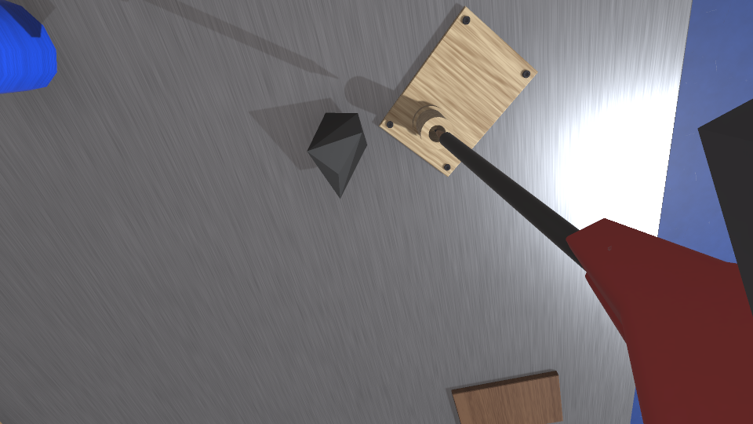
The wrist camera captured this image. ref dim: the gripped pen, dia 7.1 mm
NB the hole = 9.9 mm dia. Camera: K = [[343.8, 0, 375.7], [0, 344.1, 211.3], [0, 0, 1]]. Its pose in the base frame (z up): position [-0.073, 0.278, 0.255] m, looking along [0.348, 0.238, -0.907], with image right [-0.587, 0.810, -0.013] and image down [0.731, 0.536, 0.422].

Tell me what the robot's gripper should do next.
Tilt the gripped pen's rear end 11.5° to the left and 3.9° toward the top of the picture, pivoting on its leading end. Shift the gripped pen 2.7 mm to the right and 3.9 mm toward the bottom of the picture. Then push it straight in.
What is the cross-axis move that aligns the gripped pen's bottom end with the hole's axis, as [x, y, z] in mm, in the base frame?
[1.6, 4.4, 0.0]
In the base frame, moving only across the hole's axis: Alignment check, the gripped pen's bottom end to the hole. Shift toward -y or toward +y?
+y
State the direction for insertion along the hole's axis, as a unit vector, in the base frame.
[0.00, 0.00, -1.00]
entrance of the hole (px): (437, 133)
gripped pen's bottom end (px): (435, 130)
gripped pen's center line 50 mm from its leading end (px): (473, 161)
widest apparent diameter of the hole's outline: 18 px
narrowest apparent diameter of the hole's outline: 16 px
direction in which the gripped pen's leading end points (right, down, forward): [-0.19, -0.48, 0.86]
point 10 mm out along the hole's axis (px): (439, 137)
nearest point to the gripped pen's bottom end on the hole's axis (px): (439, 137)
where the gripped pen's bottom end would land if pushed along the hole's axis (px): (432, 126)
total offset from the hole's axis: 4.7 mm
